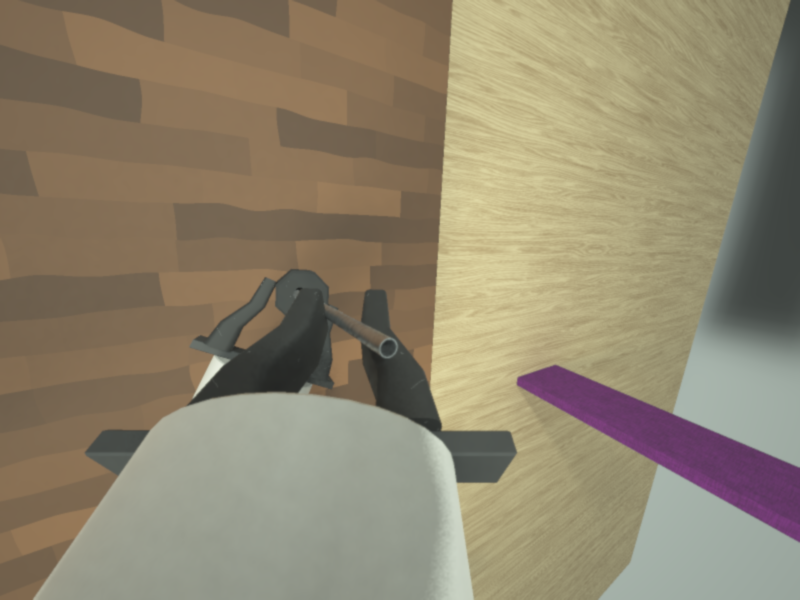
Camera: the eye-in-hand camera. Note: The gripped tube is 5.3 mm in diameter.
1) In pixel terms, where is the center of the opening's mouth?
(300, 291)

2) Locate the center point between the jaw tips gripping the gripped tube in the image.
(345, 311)

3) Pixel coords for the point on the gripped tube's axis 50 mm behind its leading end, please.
(315, 304)

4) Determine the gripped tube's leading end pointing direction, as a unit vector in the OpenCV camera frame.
[-0.50, -0.13, 0.86]

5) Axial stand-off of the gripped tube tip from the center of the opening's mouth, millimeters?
Can't tell exactly from nearly end-on: about 12 to 34 mm. A look from the side would settle it.

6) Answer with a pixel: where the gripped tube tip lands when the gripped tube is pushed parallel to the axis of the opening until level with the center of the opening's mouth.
(296, 291)

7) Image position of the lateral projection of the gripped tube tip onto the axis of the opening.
(301, 294)

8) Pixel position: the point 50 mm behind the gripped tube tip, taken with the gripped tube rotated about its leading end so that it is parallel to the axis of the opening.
(301, 305)

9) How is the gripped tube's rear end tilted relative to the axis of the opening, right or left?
Right

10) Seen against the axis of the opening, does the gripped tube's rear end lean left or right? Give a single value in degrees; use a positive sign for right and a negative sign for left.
8
